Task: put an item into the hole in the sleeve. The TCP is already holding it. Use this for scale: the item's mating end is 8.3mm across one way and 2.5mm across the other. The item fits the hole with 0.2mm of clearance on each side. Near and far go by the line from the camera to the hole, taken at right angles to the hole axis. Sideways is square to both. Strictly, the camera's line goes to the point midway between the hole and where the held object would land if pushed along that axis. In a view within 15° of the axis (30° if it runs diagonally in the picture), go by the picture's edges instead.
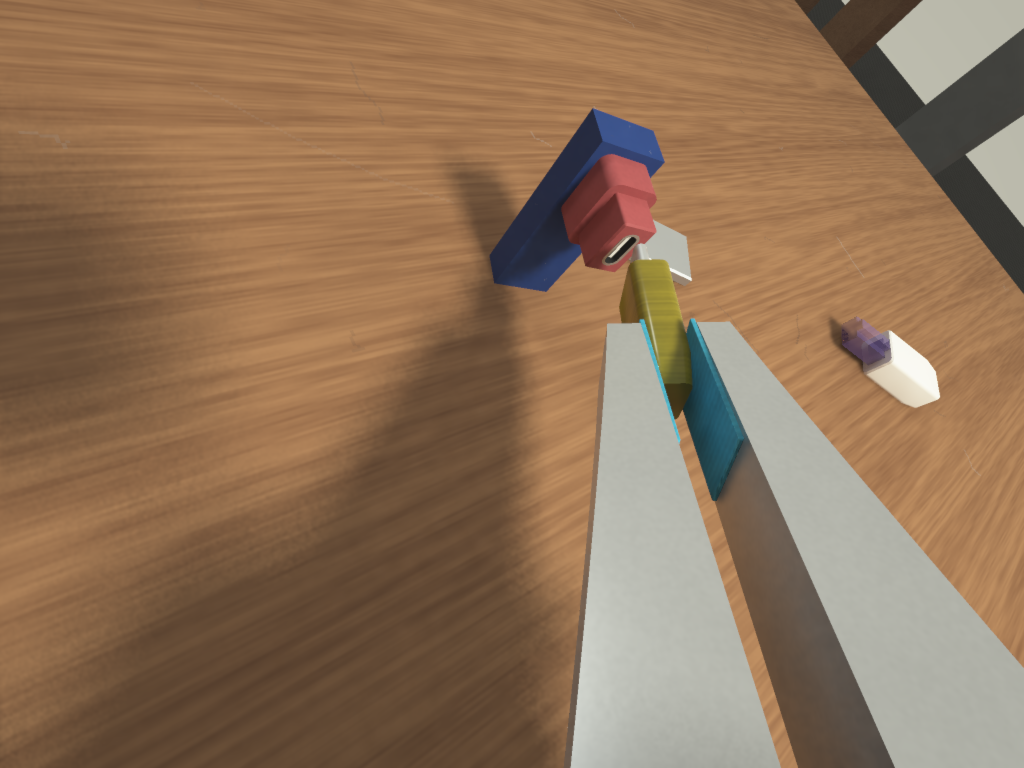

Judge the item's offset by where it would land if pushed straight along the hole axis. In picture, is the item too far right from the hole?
Yes
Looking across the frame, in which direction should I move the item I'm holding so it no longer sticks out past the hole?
To the left.
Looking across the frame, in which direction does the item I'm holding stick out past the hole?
To the right.
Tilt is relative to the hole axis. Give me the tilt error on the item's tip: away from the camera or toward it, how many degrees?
Away from the camera, 13°
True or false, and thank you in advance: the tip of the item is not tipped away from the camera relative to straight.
False
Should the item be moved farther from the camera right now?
Yes
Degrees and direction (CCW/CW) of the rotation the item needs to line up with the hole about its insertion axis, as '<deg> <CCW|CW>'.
27 CW
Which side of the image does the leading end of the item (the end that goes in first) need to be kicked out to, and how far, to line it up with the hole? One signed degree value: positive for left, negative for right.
4°
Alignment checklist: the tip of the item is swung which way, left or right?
right
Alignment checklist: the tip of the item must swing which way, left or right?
left
